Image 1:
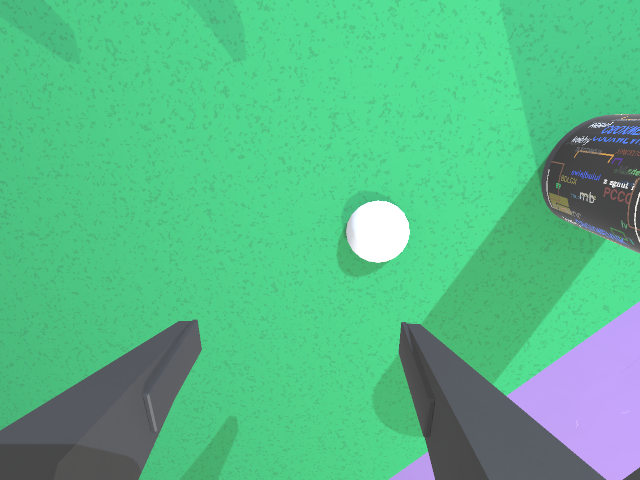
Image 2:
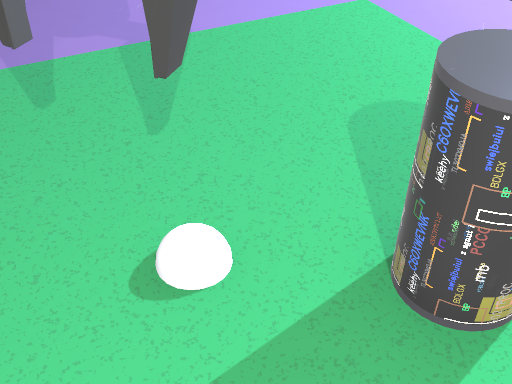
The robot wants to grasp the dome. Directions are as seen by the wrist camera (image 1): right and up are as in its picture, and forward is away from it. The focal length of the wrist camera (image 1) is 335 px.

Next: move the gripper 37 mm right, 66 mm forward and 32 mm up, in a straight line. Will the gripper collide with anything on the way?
No.

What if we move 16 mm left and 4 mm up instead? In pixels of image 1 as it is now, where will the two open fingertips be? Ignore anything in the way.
(155, 323) and (353, 326)

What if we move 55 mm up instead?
(200, 179) and (399, 180)
